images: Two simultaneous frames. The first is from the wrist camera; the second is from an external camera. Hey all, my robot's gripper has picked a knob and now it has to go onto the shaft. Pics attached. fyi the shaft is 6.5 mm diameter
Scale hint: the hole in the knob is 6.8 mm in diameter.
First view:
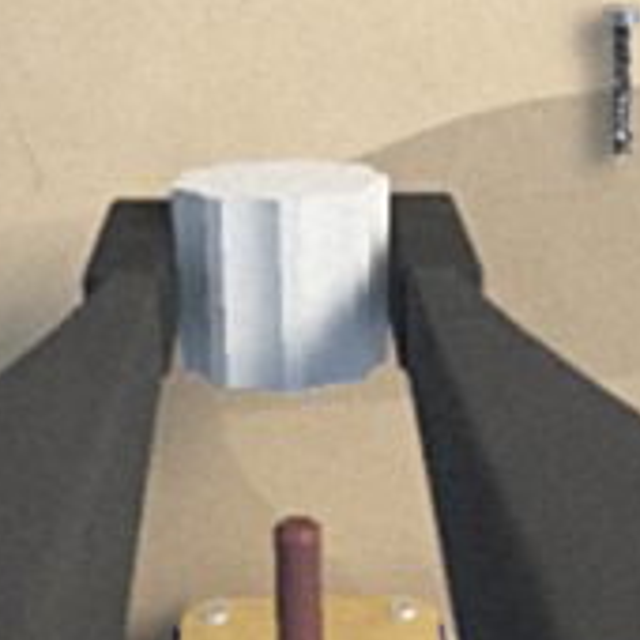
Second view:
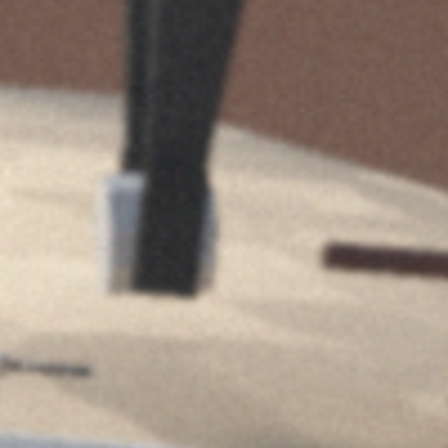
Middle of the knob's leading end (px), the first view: [284, 359]
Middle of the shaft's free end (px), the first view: [297, 523]
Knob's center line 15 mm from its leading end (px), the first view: [280, 239]
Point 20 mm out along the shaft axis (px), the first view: [295, 387]
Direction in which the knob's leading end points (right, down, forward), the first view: [0.02, 0.97, 0.24]
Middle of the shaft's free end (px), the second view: [322, 254]
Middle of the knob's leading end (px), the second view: [208, 233]
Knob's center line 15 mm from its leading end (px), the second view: [137, 235]
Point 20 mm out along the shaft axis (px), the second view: [229, 246]
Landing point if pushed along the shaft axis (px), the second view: [325, 243]
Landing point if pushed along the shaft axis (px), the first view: [287, 533]

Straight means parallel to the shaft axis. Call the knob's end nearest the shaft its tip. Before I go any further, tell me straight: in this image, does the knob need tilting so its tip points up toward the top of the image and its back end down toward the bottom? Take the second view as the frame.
No

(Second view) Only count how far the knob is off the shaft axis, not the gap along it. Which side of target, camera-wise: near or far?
Near.

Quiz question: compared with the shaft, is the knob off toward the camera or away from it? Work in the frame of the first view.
Toward it

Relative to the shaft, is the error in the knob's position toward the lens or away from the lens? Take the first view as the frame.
Toward the lens
